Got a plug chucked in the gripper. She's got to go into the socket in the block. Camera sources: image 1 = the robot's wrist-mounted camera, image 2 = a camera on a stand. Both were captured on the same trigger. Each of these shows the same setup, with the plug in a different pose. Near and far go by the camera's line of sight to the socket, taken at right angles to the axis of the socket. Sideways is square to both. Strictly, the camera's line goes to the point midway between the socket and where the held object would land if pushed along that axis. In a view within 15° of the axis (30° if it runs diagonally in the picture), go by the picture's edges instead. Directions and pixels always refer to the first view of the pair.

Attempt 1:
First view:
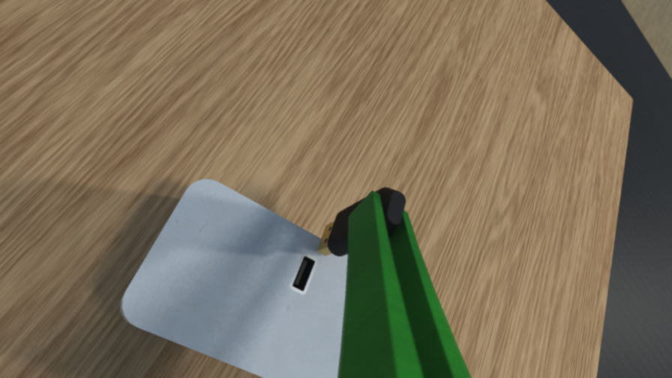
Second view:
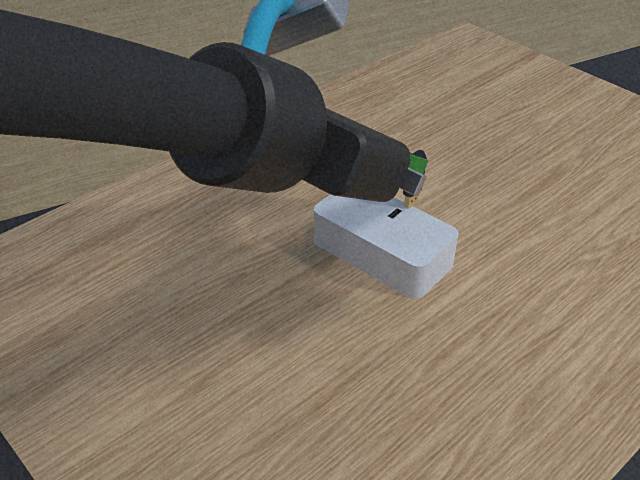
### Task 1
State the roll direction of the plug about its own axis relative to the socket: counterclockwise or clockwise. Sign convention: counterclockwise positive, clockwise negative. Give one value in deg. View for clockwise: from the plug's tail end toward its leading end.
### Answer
0
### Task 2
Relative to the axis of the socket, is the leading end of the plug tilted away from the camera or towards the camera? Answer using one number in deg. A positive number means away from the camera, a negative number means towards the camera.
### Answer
-3
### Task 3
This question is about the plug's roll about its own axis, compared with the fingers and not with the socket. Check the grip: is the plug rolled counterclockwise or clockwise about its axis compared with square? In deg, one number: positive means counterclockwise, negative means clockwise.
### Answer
0
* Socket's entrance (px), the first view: (303, 273)
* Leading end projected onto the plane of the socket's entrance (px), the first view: (325, 240)
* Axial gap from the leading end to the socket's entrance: 0.6 mm

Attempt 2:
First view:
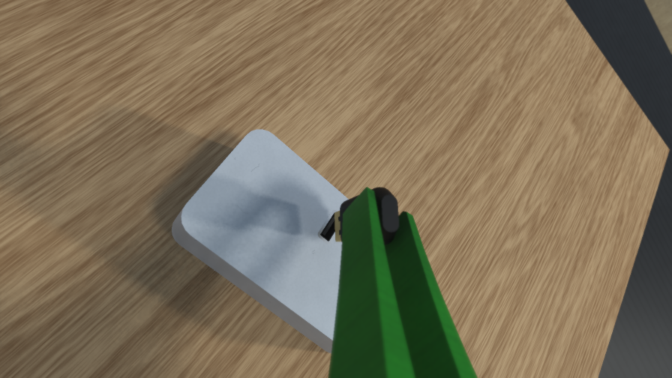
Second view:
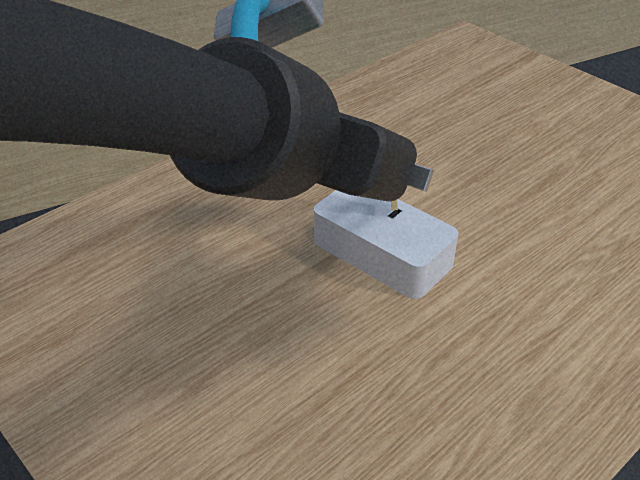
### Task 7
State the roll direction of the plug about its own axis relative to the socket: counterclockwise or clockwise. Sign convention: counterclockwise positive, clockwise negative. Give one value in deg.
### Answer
37
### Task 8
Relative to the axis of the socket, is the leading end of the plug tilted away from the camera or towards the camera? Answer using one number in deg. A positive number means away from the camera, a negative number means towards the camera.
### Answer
9
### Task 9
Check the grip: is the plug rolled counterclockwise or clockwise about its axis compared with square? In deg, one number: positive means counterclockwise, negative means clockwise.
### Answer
28
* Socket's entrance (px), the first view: (331, 226)
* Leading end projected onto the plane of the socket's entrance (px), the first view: (329, 230)
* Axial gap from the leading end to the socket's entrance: 9.2 mm

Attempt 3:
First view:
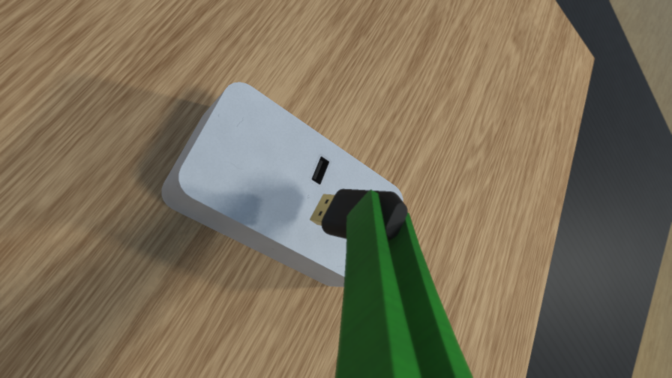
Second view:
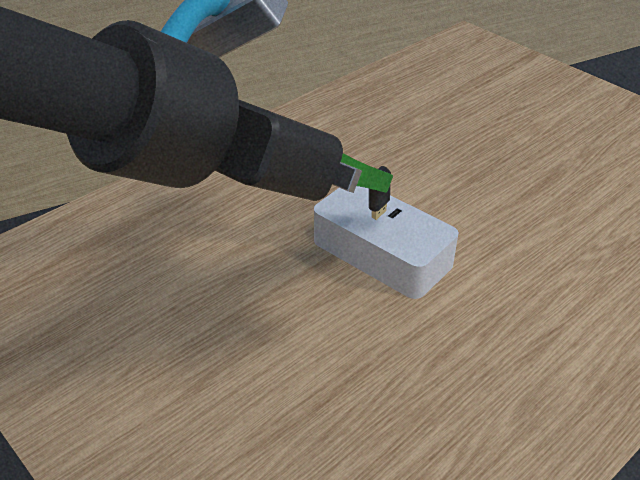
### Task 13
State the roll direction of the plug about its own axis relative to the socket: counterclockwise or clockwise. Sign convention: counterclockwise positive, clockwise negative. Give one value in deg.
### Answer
-2
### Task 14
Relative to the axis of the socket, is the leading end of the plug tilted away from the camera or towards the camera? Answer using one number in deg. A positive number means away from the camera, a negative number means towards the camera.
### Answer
4
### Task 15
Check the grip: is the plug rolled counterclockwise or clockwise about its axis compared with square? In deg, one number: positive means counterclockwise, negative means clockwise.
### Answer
-2
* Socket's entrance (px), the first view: (320, 170)
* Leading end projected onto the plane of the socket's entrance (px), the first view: (304, 213)
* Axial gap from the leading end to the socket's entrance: 13.1 mm

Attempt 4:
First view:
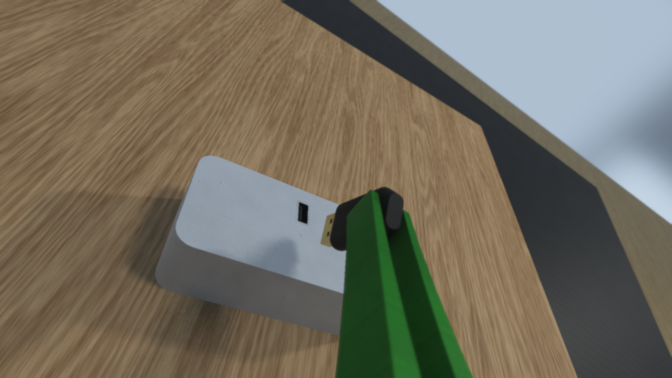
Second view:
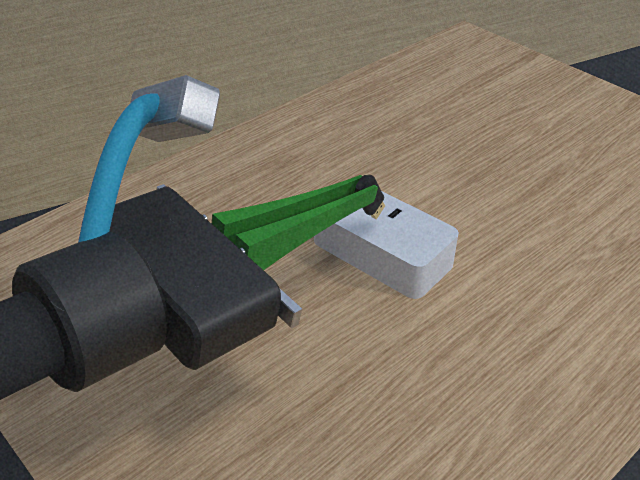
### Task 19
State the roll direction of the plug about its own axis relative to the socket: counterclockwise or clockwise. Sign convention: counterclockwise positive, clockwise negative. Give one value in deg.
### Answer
1
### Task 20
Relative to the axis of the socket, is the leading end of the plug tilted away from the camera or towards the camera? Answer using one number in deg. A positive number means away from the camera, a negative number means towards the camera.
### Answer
27
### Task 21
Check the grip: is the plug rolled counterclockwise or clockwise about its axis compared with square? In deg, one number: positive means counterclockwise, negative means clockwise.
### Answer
10
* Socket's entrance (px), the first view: (303, 213)
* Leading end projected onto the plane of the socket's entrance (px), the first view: (306, 257)
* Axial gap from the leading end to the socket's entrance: 19.0 mm

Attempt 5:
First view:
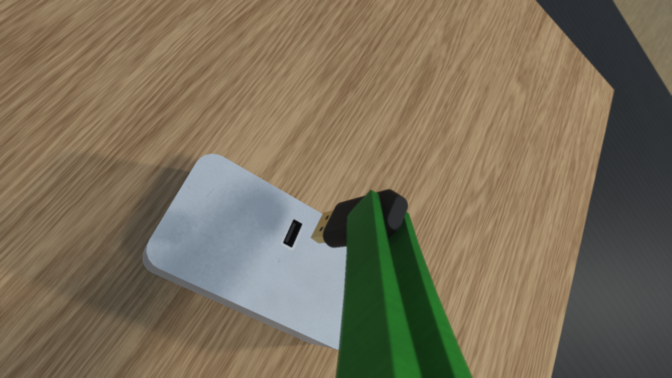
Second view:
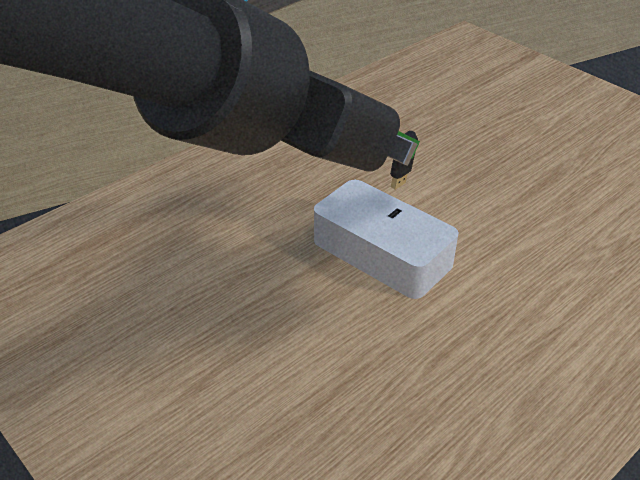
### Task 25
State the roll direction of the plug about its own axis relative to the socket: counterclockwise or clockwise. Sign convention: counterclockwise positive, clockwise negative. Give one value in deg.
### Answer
-4
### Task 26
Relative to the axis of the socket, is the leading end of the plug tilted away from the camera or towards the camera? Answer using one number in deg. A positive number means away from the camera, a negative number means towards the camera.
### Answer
-4
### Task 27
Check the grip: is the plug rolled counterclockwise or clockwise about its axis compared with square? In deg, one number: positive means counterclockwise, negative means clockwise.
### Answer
-4
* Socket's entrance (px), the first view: (292, 233)
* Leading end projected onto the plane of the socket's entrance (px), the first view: (294, 237)
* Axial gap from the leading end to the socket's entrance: 28.0 mm
